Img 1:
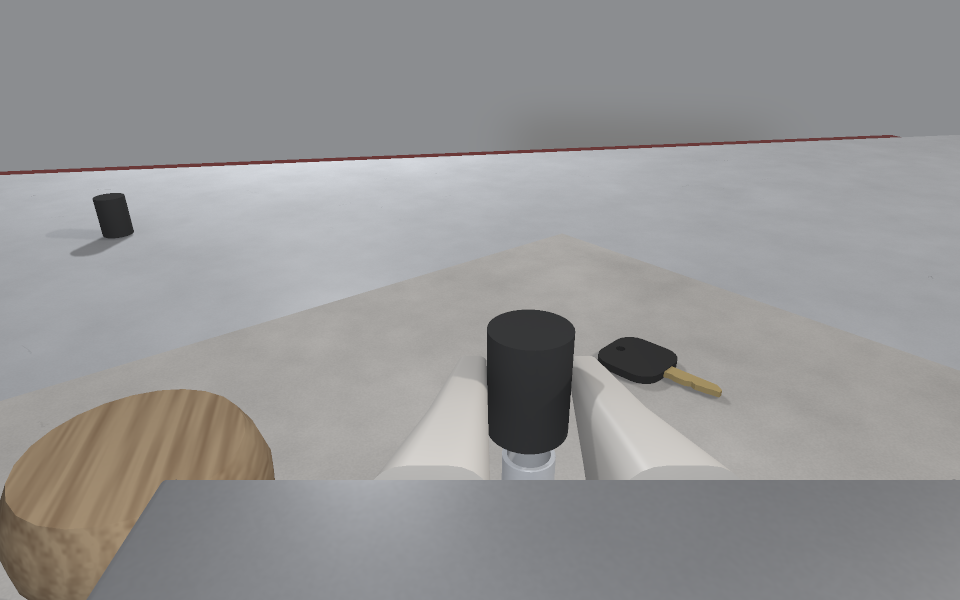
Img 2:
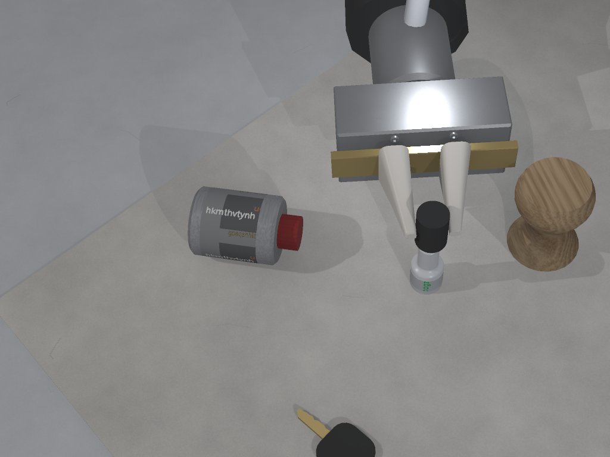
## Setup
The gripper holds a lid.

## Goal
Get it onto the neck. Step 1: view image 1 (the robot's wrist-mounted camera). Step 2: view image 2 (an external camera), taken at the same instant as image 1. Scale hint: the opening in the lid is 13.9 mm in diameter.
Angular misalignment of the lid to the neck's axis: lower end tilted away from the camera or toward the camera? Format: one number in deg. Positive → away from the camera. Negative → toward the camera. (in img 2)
0.1
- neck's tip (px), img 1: [528, 453]
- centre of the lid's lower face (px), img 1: [527, 428]
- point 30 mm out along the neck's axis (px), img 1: [533, 339]
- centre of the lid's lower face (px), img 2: [430, 239]
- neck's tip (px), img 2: [429, 245]
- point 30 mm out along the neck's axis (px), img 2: [431, 216]
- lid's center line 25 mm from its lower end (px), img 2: [433, 215]
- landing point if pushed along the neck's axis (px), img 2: [430, 245]
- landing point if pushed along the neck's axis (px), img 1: [526, 452]
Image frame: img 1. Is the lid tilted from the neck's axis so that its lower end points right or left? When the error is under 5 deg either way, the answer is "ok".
ok
